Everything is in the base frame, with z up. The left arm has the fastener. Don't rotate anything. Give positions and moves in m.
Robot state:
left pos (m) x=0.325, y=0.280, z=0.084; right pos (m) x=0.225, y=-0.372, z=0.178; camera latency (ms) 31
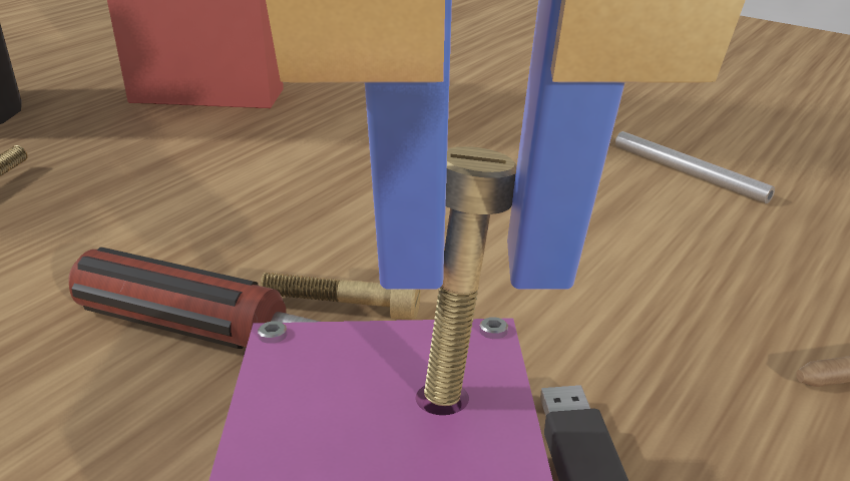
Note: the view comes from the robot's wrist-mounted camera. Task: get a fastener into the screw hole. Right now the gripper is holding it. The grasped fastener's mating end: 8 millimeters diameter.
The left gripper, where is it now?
x=0.325, y=0.280, z=0.084

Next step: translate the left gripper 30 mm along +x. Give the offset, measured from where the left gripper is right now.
x=0.030, y=0.000, z=0.000
